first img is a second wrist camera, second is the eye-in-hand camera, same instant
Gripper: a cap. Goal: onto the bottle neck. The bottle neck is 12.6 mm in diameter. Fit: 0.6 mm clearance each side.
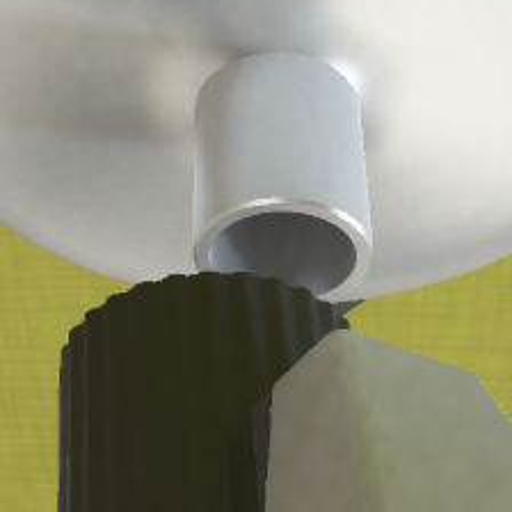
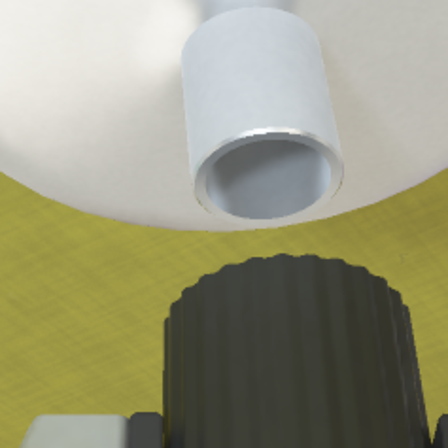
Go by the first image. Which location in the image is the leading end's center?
(209, 365)
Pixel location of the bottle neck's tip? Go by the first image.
(282, 257)
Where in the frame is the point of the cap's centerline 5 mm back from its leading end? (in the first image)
(214, 434)
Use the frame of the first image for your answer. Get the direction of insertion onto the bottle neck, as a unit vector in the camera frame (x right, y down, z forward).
[0.07, -0.65, 0.76]
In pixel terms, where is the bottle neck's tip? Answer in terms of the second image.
(268, 180)
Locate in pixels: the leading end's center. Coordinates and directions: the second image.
(286, 331)
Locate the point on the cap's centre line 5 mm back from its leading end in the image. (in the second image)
(291, 388)
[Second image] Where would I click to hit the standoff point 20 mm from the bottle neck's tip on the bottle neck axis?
(300, 408)
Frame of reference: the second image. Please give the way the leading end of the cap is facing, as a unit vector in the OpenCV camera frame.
[0.00, -0.62, 0.78]
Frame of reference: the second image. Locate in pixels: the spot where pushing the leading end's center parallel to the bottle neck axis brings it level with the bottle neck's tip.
(271, 222)
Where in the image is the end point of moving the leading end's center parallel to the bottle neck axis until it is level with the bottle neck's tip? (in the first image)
(209, 234)
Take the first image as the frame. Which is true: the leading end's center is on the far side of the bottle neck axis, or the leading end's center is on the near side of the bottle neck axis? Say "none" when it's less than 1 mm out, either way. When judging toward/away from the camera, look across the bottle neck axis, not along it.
Near side
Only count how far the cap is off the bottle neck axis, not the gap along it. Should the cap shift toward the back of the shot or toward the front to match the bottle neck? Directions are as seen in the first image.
Toward the back
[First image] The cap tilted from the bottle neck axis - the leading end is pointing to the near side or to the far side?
Far side
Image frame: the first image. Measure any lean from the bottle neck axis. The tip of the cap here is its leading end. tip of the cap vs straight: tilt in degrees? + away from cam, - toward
+1.6°
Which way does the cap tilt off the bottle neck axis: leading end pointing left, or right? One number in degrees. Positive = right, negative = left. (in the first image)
-3.9
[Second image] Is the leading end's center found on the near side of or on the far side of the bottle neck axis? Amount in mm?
Far side, 6 mm
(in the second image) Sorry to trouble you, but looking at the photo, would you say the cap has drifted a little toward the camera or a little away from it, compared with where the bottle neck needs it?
away
